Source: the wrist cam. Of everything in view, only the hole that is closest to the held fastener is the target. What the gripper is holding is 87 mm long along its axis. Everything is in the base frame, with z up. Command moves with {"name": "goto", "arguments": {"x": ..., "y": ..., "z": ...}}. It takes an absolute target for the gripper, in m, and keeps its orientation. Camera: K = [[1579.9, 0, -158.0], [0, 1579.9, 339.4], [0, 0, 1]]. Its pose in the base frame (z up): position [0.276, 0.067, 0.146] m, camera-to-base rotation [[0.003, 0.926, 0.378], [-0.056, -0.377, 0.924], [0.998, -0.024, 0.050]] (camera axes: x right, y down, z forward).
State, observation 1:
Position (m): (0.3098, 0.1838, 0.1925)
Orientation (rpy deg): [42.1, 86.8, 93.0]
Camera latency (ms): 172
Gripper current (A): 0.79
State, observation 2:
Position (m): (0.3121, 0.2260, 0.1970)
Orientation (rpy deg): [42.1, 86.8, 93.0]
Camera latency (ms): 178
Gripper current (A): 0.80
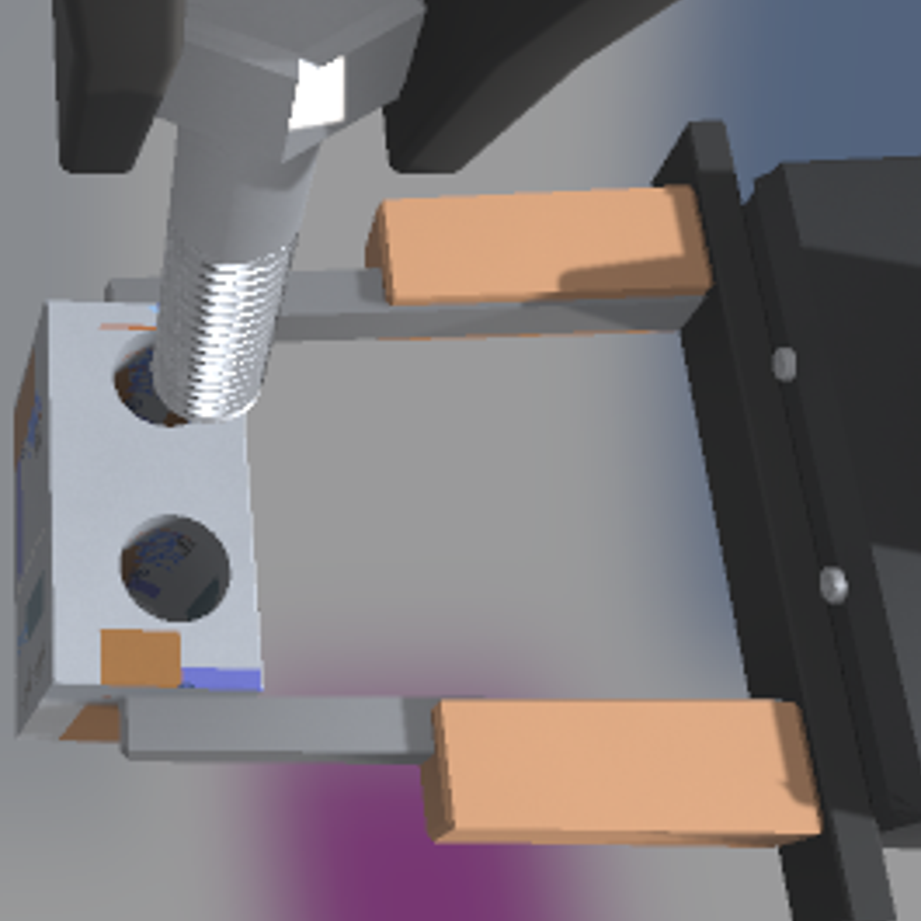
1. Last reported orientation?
[42.1, 86.8, 93.0]
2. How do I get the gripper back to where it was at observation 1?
{"name": "goto", "arguments": {"x": 0.3098, "y": 0.1838, "z": 0.1925}}
